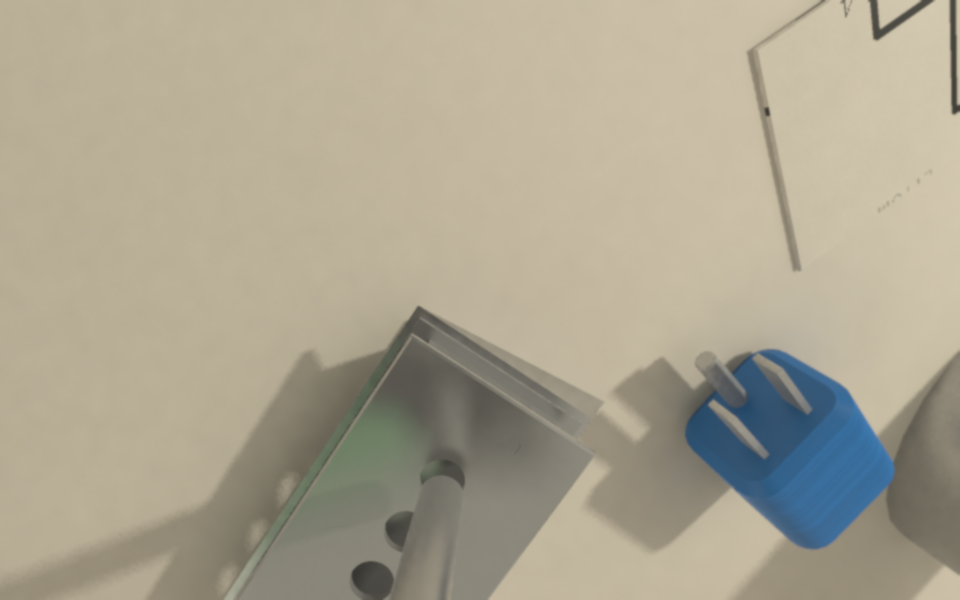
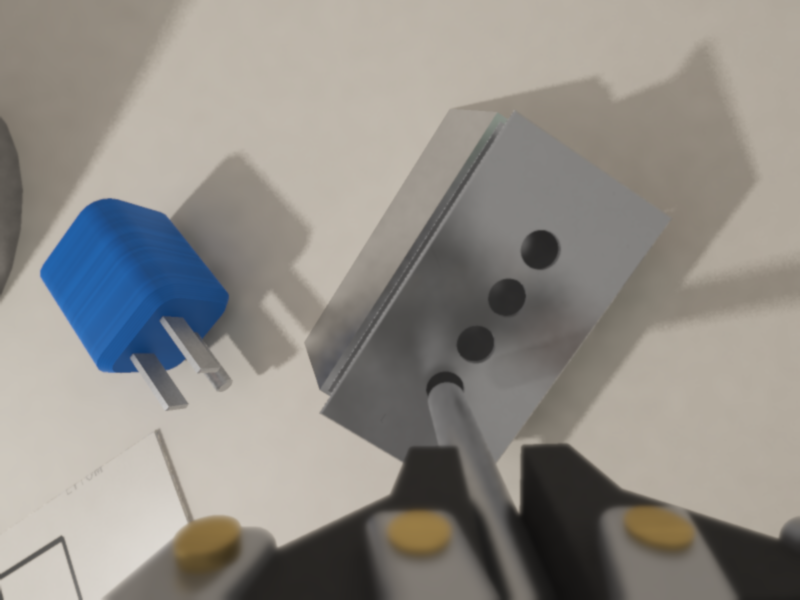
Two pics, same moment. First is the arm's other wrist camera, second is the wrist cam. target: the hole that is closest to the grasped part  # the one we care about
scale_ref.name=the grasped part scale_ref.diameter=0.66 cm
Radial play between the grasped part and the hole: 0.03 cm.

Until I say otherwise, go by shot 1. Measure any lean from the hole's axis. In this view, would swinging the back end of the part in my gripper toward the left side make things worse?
Yes

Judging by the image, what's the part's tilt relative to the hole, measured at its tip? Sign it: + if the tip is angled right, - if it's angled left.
2°
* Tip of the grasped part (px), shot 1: (441, 496)
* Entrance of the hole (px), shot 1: (442, 481)
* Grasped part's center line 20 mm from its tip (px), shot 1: (423, 582)
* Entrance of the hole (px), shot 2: (445, 389)
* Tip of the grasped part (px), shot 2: (446, 400)
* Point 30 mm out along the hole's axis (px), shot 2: (465, 468)
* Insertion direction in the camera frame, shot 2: [0.00, -0.17, 0.99]
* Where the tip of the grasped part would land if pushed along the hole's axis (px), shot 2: (444, 390)
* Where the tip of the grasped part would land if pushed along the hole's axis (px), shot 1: (443, 480)

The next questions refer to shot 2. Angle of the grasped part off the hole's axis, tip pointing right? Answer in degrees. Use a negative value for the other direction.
-2
